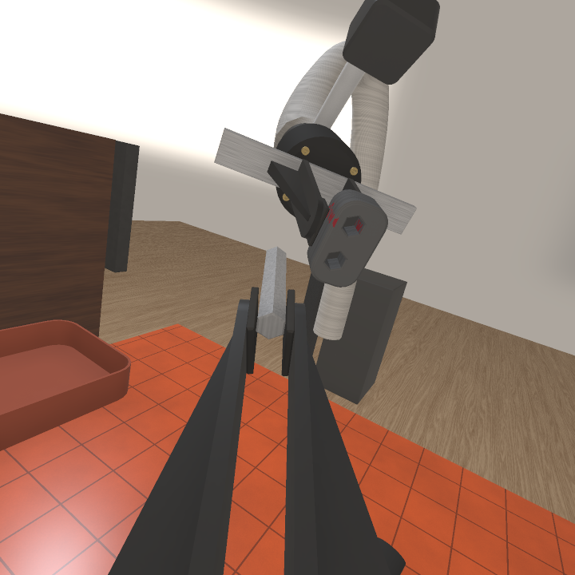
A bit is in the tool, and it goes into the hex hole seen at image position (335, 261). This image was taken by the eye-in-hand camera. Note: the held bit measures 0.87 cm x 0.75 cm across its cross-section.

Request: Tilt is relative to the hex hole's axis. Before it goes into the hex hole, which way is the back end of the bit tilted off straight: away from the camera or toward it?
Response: The back end is tilted 6° toward the camera.
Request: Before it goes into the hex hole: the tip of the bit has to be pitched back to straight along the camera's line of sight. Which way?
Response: Toward the lens
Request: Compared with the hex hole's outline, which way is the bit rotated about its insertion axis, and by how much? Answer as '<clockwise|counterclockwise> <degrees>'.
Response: counterclockwise 14
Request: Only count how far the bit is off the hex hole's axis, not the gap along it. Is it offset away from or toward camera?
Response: Toward
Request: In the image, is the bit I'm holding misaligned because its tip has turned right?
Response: Yes
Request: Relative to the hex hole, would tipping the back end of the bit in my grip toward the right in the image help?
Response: Yes
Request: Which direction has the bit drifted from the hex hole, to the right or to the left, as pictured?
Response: It has drifted to the left.
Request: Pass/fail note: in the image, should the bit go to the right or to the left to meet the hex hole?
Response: To the right
